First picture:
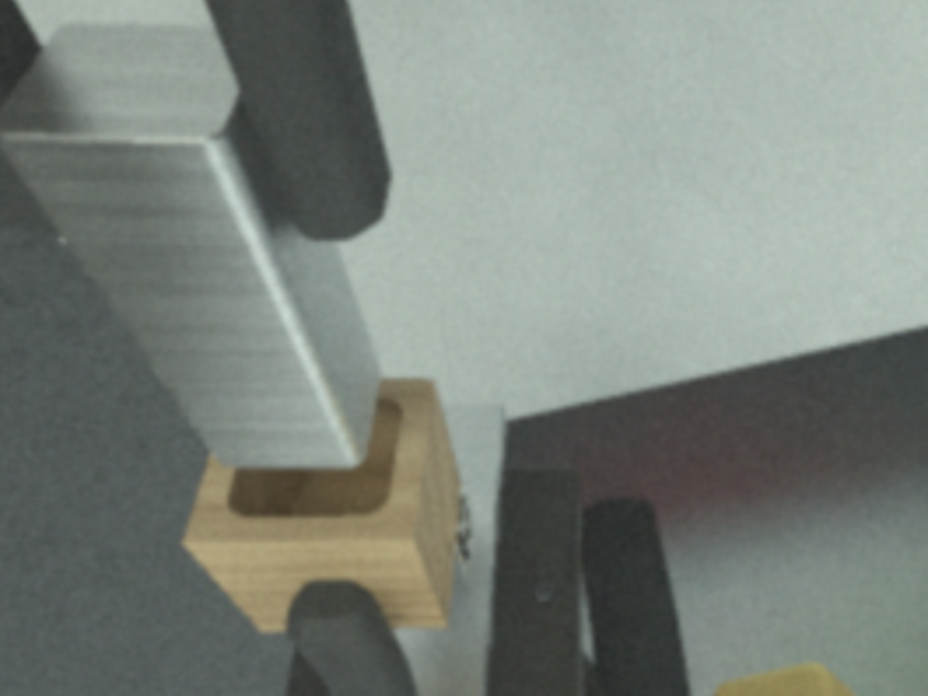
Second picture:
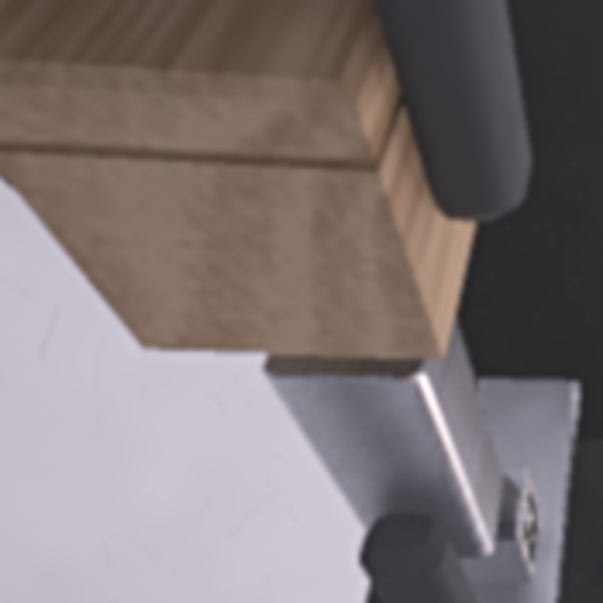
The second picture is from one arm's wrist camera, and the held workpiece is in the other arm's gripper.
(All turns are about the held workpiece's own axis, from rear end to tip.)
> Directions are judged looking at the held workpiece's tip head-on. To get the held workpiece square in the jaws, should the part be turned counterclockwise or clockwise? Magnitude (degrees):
0 degrees

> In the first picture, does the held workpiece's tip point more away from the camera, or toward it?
away
